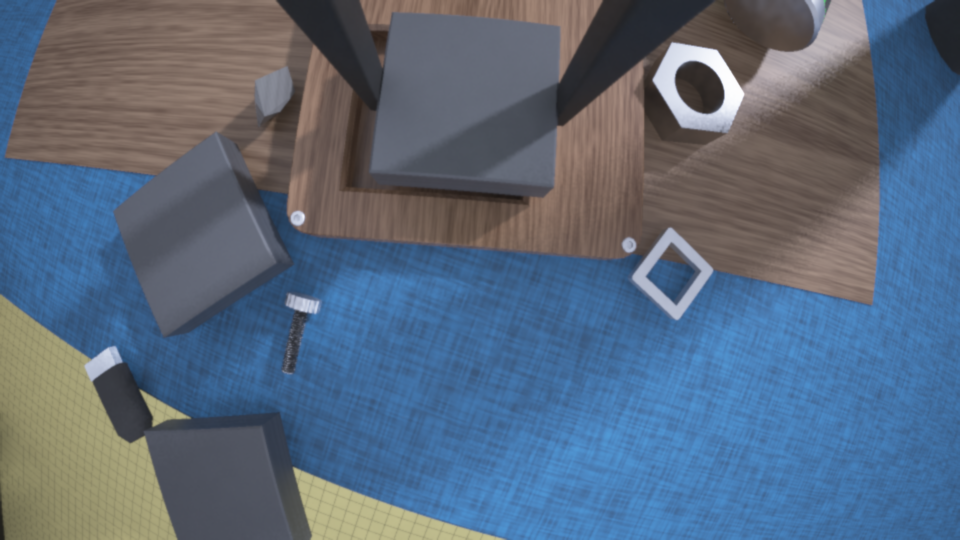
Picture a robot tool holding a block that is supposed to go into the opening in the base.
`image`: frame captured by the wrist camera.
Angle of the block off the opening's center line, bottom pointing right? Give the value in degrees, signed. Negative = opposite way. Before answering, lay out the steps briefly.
Bottom at (467, 113)
20 mm back along its center line: (469, 93)
If it were straight, that would be at (469, 93)
The difference has a component of 0.1 px left
At about 3.0 px/mm, that's 0.1 / 3.0 = 0.0 mm
Its top leans asin(0.0 / 20) = 0° that way
Answer: 0
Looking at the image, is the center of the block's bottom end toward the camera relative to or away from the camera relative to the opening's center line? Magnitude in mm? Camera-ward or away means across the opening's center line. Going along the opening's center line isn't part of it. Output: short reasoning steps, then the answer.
Bottom at (467, 113), opening at (441, 106)
Gap along the axis ≈ 2.9 mm
Pushed straight in, it lands at (467, 115)
Its miss has a component of 9.6 px toward the camera
Scale that way ≈ 2.43 px/mm
Offset = 9.6 / 2.43 = 4.0 mm
Answer: toward, 4.0 mm
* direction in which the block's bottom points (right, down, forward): [-0.05, 0.02, 1.00]
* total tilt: 0°
